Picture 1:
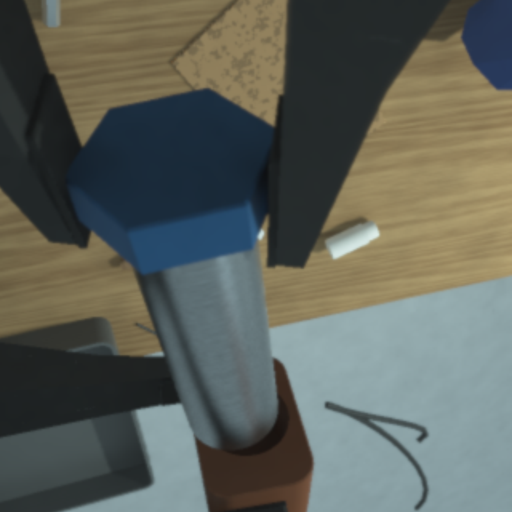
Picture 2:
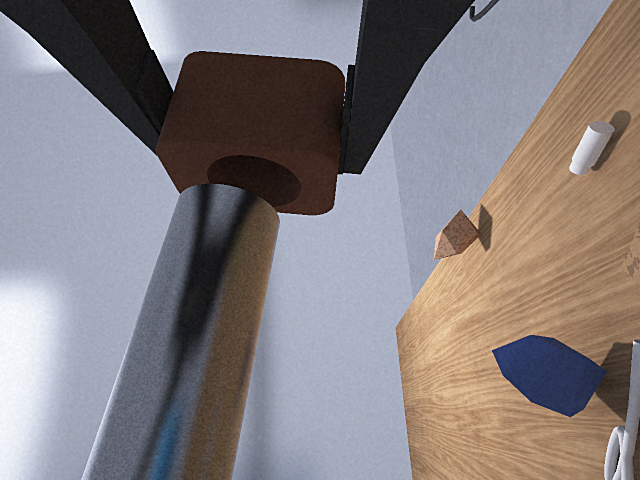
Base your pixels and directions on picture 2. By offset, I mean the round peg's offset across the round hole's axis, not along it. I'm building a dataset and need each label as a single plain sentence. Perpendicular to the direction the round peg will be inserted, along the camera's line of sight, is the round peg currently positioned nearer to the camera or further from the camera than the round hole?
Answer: It is positioned nearer to the camera.
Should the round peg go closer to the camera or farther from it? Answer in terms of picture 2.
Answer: Farther
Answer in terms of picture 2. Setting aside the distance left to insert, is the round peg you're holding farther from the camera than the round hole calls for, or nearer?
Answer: Nearer
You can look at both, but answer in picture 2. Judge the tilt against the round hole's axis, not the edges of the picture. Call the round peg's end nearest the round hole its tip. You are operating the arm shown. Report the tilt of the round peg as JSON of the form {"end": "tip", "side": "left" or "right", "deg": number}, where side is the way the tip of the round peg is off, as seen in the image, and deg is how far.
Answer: {"end": "tip", "side": "right", "deg": 2}
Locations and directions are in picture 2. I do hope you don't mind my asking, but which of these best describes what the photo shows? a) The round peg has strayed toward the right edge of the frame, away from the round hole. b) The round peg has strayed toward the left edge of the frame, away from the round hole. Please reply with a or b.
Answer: b
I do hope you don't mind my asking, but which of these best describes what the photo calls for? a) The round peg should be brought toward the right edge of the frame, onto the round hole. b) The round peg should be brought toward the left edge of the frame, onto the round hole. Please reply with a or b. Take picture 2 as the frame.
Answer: a
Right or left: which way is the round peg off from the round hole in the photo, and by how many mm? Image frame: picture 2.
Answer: Left, 5.2 mm
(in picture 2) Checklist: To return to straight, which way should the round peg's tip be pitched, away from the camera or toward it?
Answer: The tip should be pitched 4° toward the camera.
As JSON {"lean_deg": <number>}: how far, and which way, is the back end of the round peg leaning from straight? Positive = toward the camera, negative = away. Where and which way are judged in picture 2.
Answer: {"lean_deg": 4}
